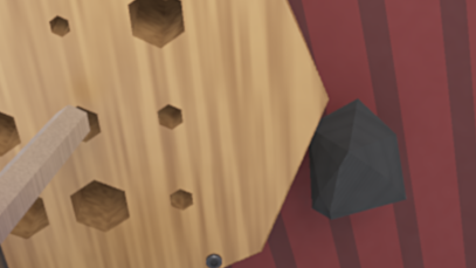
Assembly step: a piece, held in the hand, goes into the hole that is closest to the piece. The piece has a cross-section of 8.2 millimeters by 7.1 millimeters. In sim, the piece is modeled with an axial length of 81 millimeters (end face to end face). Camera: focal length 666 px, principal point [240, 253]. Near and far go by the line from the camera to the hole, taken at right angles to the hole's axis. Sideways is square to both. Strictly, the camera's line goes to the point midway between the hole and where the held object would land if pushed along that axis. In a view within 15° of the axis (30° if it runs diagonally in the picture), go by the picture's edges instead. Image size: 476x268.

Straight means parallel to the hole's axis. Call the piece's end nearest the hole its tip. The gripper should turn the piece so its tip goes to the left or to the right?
So the tip goes to the left.
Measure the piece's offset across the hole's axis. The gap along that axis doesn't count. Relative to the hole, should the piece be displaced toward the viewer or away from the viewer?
Away from the viewer
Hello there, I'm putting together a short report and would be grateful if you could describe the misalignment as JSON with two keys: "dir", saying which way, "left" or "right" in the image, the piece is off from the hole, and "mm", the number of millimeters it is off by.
{"dir": "left", "mm": 1.9}
